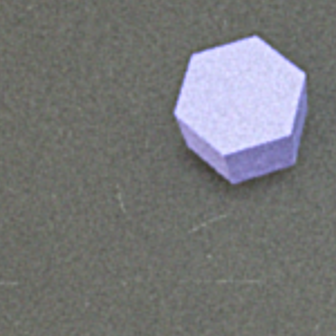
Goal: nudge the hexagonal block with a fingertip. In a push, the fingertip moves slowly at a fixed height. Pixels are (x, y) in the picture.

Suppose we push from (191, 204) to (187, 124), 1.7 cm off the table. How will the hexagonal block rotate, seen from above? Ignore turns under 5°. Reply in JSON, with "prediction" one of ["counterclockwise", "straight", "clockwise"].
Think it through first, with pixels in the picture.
In the picture, it goes mostly up.
The center of mass is at (244, 110).
The push's line passes left of the center of mass.
Pushing up, left of the center of mass, turns it clockwise.
Answer: {"prediction": "clockwise"}
